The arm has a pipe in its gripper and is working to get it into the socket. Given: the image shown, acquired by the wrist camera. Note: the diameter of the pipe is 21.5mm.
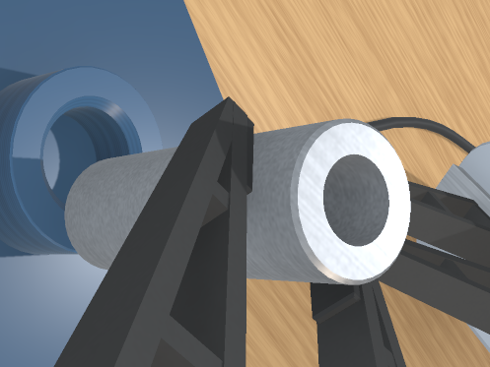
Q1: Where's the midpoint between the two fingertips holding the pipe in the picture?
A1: (281, 183)
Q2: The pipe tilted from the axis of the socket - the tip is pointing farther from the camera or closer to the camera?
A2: farther
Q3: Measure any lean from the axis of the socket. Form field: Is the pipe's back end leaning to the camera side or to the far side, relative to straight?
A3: The back end leans 11° to the camera side.
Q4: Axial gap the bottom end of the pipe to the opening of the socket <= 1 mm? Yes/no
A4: no
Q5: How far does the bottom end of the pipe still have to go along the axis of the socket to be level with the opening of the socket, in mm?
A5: 10.3 mm
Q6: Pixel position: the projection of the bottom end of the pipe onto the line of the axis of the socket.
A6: (125, 153)
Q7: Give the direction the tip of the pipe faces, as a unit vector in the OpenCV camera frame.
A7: [-0.61, 0.17, 0.77]
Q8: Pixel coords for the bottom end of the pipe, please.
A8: (116, 213)
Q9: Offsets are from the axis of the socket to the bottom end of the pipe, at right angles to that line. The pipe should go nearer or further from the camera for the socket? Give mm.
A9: Further, 3.5 mm.
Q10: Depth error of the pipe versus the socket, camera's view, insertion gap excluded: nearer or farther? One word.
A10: nearer
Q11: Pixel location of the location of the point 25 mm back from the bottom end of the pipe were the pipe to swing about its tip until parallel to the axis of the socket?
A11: (206, 207)
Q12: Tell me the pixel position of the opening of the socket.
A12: (94, 157)
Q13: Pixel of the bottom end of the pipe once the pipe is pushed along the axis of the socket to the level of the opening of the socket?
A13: (84, 215)
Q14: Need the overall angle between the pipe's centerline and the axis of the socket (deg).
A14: 11
